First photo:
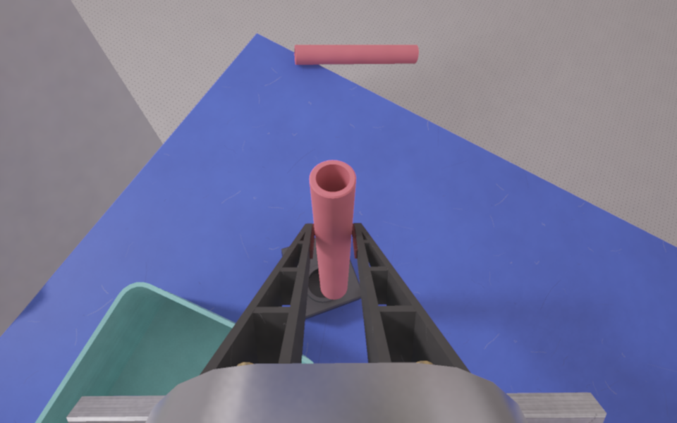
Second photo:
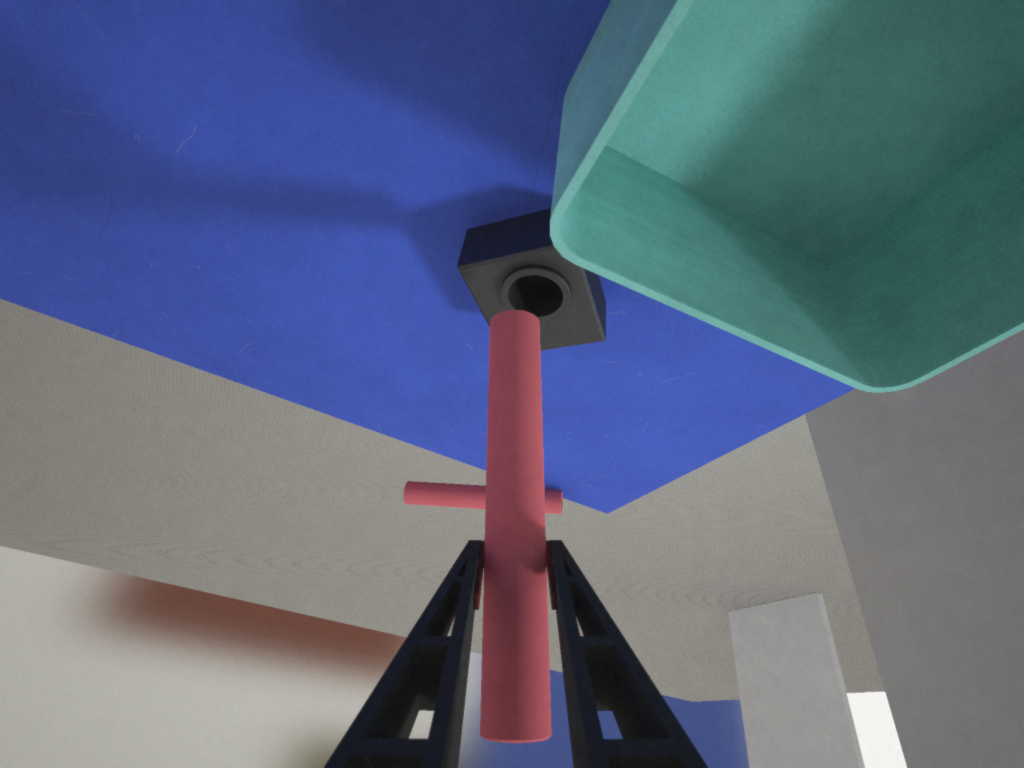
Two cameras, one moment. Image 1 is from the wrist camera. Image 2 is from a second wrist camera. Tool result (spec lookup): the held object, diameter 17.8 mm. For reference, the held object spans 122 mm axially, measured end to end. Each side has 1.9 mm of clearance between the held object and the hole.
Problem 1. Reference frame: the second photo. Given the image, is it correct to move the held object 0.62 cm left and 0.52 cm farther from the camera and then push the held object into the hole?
Not yet. That move goes the wrong way. Tilt the held object's back end 7° left and 10° closer to the camera, pivoting on its leading end. Move the held object 0.62 cm right and 0.52 cm farther from the camera. Then slide it straight in.
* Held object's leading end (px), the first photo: (333, 286)
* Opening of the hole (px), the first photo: (322, 282)
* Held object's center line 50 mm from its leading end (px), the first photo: (333, 255)
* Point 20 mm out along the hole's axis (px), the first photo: (325, 277)
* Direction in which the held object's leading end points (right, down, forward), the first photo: [0.01, 0.51, 0.86]
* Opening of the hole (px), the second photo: (535, 296)
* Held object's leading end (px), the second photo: (514, 324)
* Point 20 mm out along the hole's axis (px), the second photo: (530, 334)
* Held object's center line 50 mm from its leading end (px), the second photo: (515, 458)
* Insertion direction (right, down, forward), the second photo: [0.11, -0.79, 0.61]
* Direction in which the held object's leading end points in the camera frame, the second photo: [0.00, -0.89, 0.45]
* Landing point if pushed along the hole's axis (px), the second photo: (520, 284)
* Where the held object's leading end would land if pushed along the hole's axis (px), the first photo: (330, 290)
